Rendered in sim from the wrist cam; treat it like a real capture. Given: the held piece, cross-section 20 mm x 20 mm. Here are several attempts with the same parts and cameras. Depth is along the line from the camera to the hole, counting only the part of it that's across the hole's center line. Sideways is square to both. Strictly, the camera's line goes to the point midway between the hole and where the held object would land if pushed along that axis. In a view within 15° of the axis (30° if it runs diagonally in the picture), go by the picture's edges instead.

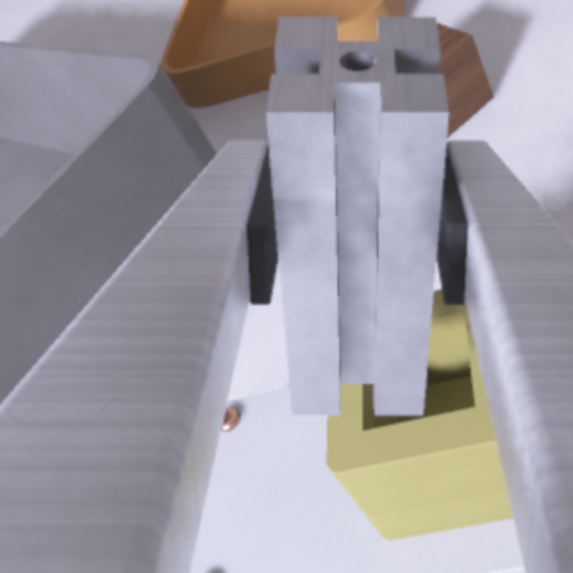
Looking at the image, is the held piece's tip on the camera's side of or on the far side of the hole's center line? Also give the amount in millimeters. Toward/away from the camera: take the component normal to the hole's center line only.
camera's side, 6 mm
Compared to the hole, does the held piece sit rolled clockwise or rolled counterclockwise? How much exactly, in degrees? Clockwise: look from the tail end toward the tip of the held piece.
0 deg
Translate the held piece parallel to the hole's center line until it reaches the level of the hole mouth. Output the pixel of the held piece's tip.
[393, 416]
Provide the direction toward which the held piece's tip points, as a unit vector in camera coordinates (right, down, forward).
[0.00, 0.77, 0.64]

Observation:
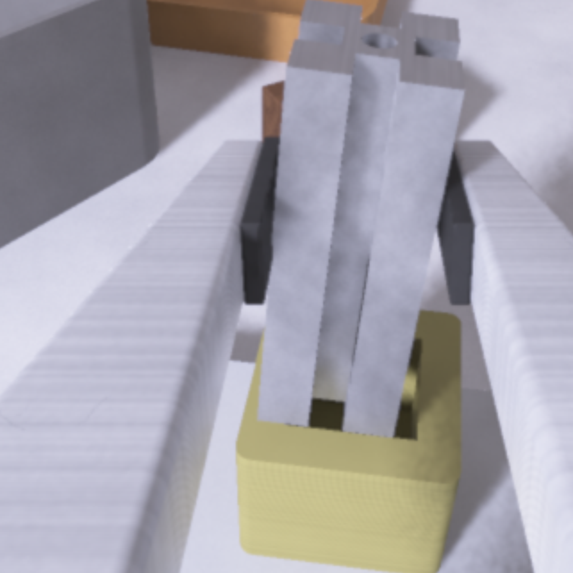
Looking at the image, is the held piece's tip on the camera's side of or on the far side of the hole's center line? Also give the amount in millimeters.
camera's side, 3 mm
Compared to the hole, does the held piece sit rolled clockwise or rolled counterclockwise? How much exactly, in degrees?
counterclockwise, 2 deg
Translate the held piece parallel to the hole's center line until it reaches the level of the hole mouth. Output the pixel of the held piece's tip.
[330, 394]
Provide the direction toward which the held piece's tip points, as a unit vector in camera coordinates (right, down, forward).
[-0.12, 0.84, 0.53]
